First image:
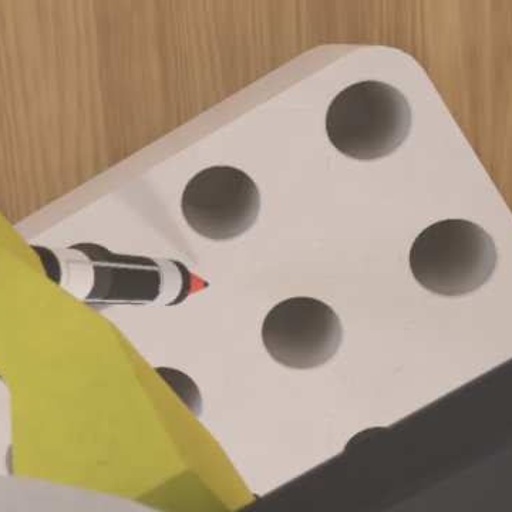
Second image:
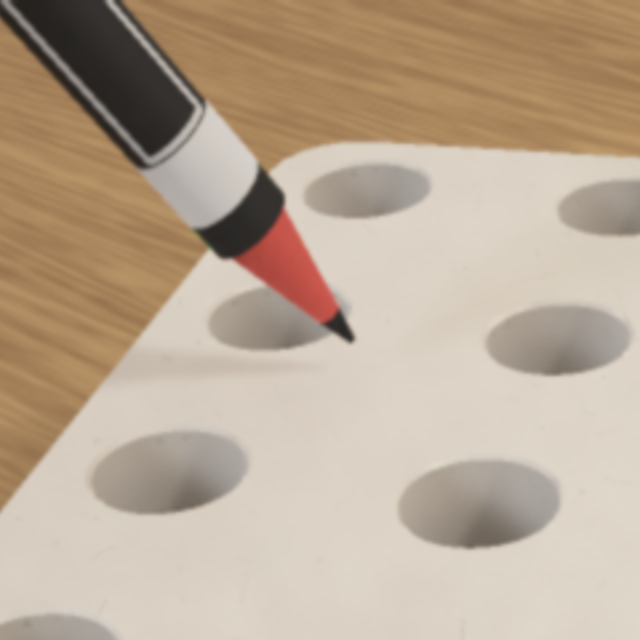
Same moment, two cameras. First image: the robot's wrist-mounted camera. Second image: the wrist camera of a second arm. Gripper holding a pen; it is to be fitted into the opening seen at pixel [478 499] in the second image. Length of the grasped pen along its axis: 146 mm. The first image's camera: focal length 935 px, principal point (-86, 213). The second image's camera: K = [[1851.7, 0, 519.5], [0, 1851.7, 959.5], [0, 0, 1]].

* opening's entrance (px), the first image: (164, 402)
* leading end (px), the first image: (206, 284)
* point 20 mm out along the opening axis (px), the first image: (166, 434)
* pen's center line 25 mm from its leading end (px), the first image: (157, 281)
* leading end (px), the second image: (352, 340)
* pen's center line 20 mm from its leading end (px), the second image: (244, 218)
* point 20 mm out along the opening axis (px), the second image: (465, 331)
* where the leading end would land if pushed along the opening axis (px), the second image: (356, 372)
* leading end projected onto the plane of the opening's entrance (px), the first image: (205, 280)
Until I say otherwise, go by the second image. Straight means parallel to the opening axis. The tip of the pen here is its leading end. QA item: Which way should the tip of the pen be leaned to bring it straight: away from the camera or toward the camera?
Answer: The tip should be leaned 7° toward the camera.
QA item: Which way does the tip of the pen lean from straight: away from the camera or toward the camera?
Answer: The tip leans 7° away from the camera.
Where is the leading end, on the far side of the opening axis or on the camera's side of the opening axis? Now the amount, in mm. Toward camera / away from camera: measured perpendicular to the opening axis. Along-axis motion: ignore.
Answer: 30.7 mm to the far side
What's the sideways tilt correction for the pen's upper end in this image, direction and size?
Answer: Right, 31°
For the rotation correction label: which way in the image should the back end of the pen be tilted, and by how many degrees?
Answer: Right, 31°
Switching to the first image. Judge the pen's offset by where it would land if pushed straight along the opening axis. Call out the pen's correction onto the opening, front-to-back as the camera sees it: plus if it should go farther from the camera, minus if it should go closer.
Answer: +30.4 mm
